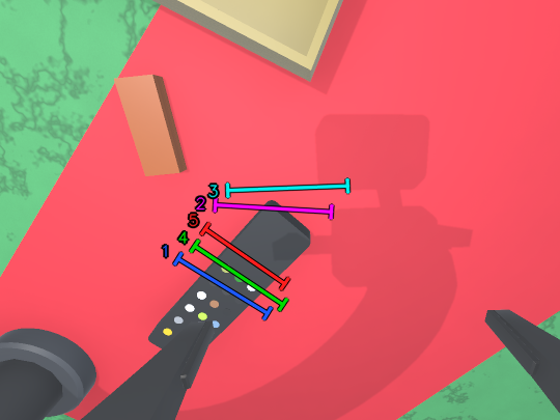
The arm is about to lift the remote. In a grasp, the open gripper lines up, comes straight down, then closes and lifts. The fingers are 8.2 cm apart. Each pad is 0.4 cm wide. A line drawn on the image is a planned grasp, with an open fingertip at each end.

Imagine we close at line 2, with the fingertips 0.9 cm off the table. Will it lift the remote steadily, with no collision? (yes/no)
no
